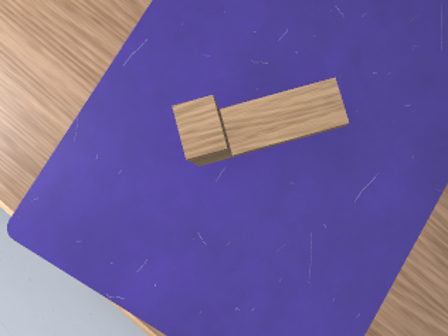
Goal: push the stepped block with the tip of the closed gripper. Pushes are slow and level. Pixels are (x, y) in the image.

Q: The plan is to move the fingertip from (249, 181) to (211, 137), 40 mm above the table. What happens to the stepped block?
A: It slides, and turns clockwise by about 25° (seen from above).
